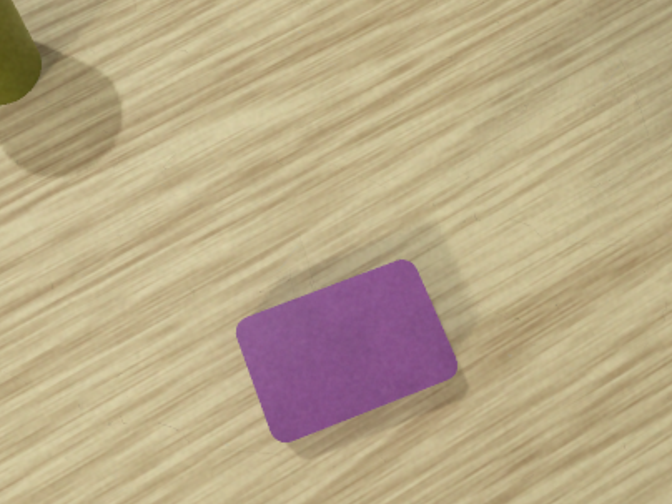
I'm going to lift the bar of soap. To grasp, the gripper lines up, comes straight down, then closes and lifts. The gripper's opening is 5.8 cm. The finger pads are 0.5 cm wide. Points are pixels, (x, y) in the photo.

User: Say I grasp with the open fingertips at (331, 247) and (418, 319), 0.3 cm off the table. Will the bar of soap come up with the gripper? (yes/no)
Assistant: no
